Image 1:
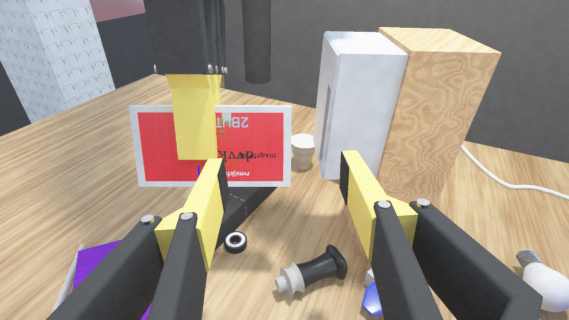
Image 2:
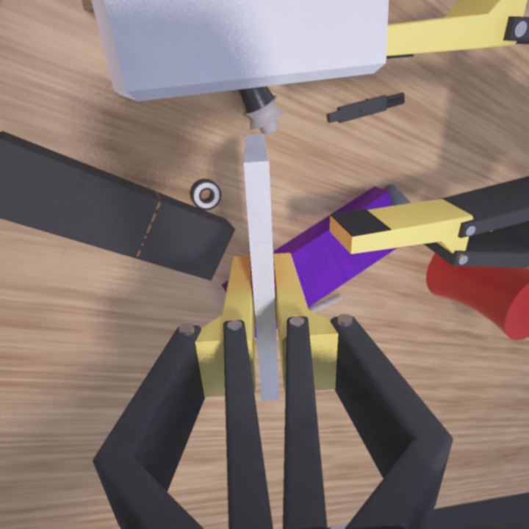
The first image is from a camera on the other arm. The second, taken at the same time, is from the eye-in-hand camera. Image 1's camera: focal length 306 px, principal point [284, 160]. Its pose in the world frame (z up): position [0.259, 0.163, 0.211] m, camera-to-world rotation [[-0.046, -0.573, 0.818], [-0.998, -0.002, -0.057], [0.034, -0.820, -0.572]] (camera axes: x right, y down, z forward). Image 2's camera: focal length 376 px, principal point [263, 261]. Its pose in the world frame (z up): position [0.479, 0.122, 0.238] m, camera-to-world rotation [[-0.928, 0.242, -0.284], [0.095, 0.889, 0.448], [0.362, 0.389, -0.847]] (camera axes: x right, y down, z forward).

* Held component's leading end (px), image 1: [290, 146]
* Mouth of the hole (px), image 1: [324, 128]
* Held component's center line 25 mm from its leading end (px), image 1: [253, 146]
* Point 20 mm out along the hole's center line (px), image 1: [294, 127]
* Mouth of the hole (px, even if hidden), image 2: [252, 81]
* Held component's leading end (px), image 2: [255, 145]
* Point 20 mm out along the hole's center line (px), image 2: [258, 146]
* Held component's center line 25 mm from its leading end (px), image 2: [259, 209]
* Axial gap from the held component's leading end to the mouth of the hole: 21.7 mm
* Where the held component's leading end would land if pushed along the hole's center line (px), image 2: [248, 81]
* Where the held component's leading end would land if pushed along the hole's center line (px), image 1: [323, 146]

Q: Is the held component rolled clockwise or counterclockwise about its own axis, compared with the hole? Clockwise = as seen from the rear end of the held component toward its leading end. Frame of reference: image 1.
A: Counterclockwise

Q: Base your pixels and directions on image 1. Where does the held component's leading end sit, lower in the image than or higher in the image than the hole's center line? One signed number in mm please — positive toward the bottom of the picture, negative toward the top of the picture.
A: 12.4

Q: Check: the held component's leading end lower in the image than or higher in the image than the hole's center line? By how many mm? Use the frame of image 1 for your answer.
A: Lower, 12.4 mm

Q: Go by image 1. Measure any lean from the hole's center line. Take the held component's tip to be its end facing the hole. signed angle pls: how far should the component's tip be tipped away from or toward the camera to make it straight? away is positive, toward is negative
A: +3°

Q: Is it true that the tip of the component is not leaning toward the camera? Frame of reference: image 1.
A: No

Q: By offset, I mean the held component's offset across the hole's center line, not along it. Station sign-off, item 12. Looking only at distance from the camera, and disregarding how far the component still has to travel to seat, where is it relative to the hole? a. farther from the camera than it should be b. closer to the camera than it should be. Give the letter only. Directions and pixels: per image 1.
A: a
